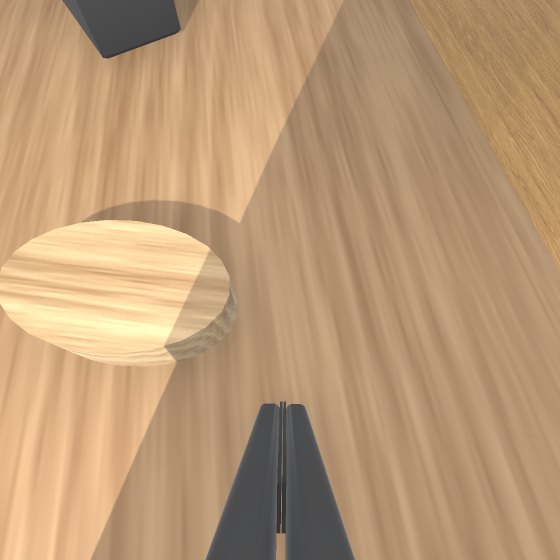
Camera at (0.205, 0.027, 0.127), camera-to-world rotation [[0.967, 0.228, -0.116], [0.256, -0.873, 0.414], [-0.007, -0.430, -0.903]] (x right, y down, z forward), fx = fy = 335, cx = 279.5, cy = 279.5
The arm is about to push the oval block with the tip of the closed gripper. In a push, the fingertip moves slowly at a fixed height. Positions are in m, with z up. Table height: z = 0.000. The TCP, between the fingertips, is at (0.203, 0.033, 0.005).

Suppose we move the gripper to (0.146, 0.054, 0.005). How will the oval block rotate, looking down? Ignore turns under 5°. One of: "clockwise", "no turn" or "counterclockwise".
no turn

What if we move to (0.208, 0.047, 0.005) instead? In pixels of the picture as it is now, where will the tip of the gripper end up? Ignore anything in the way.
(305, 384)

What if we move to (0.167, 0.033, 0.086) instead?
(7, 310)

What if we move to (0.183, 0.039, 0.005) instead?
(230, 385)
